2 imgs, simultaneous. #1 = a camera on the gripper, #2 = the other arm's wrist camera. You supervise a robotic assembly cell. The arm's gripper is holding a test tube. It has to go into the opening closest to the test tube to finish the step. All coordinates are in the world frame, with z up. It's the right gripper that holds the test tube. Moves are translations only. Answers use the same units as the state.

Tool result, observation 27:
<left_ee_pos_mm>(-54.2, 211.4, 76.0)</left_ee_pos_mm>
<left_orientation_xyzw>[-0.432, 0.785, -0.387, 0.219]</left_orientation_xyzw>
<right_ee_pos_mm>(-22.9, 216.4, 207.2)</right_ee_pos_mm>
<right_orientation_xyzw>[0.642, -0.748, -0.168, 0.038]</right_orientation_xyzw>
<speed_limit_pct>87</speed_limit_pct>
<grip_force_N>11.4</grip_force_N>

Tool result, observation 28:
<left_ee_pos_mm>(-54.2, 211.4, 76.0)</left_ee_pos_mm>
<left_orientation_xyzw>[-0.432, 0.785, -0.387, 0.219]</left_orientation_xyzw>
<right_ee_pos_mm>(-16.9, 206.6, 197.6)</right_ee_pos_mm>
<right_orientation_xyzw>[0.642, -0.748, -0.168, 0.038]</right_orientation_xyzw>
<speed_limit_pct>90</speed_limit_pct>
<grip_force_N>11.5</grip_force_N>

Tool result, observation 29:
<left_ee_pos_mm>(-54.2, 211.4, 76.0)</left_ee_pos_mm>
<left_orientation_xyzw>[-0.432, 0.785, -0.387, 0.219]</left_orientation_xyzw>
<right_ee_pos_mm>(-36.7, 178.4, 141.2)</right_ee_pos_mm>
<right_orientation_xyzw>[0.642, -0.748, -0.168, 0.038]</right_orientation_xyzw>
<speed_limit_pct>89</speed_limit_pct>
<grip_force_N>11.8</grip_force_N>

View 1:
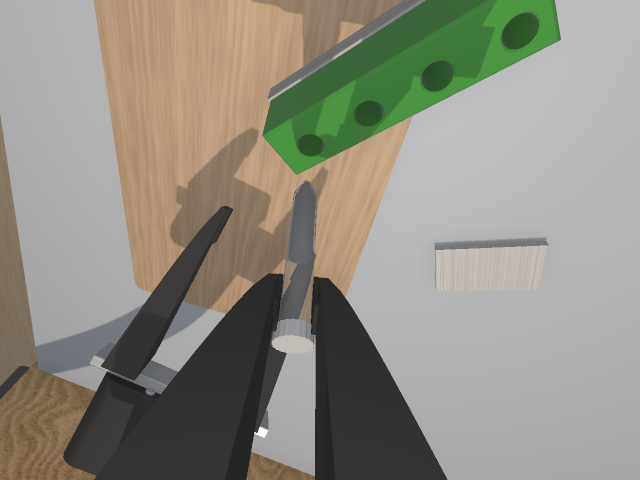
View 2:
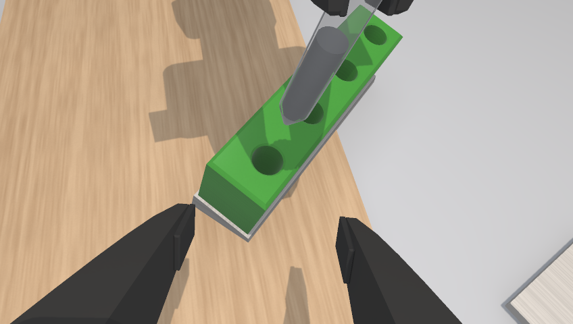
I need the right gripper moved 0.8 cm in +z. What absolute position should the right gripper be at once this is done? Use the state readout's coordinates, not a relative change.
(-36.7, 178.4, 149.2)
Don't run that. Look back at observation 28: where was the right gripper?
(-16.9, 206.6, 197.6)
